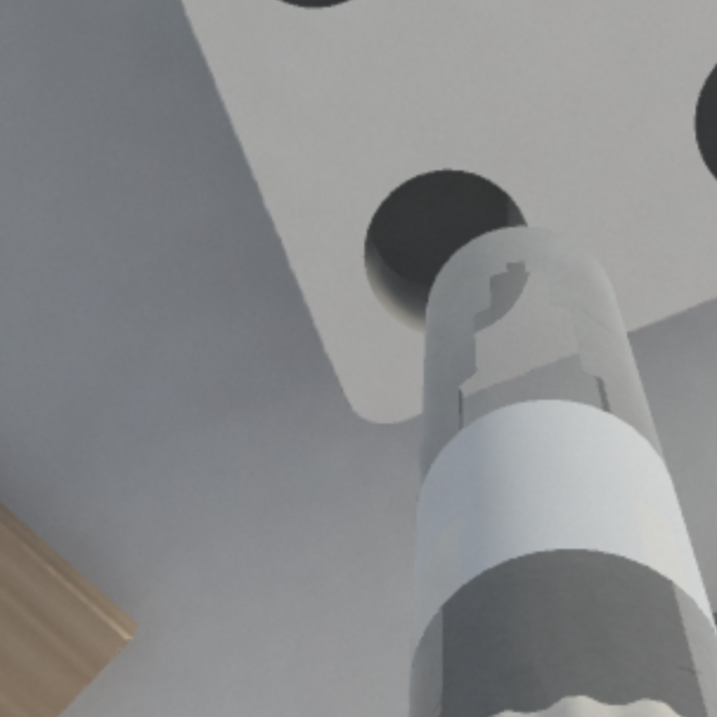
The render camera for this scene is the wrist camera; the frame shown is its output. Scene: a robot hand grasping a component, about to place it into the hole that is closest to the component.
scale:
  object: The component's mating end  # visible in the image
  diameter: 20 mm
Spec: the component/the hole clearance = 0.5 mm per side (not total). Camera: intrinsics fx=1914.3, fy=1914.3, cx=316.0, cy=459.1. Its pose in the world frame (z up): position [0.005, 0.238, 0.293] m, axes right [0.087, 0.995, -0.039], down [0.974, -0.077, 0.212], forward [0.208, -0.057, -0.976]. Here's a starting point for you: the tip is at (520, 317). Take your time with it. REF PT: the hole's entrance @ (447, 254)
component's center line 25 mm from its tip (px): (530, 391)
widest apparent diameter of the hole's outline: 169 px
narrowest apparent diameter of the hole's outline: 166 px
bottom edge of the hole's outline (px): (446, 337)
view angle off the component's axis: 16 degrees
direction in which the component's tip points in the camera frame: [0.07, -0.35, 0.94]
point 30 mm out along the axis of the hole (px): (455, 283)
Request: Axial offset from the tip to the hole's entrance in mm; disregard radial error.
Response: Hard to tell when looking along the axis: about 27 to 52 mm. A side view would help.
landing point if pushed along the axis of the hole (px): (500, 274)
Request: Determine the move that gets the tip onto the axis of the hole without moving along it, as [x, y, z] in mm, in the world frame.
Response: [-3.0, -6.4, 0.0]
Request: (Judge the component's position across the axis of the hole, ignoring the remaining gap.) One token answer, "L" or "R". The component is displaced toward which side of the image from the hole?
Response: R
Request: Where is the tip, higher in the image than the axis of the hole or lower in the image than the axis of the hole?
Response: lower
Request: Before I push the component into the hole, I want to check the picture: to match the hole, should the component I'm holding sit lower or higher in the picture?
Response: higher
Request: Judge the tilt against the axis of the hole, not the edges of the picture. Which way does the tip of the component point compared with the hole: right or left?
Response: Right
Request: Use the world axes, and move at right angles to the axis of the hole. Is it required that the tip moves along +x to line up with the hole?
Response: no
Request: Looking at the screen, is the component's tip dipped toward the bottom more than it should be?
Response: No
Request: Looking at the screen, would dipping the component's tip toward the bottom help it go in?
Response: Yes
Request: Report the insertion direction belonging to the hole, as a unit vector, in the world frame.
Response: [0.00, 0.00, -1.00]
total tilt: 8 degrees
